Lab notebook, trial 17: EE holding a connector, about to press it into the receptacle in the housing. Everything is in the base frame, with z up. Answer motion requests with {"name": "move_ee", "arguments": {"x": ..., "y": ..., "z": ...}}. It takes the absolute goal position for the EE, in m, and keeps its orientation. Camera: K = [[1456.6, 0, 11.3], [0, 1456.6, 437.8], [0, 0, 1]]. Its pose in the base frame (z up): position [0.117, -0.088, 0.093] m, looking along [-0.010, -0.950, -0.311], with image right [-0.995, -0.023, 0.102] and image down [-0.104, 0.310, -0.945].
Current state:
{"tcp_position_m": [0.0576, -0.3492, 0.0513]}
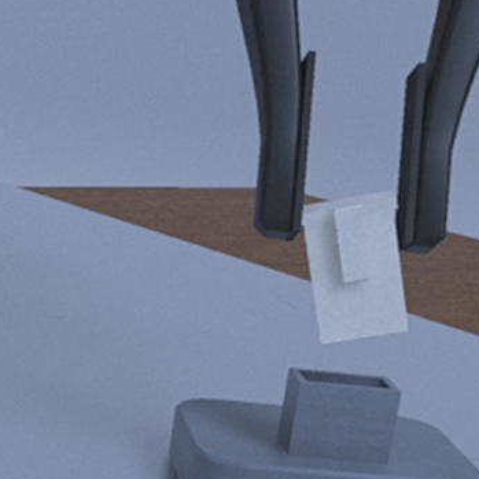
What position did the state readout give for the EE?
[0.0576, -0.3492, 0.0513]
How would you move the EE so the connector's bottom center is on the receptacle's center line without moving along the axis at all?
{"name": "move_ee", "arguments": {"x": 0.0591, "y": -0.3507, "z": 0.0513}}
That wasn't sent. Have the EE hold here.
{"name": "move_ee", "arguments": {"x": 0.0576, "y": -0.3492, "z": 0.0513}}
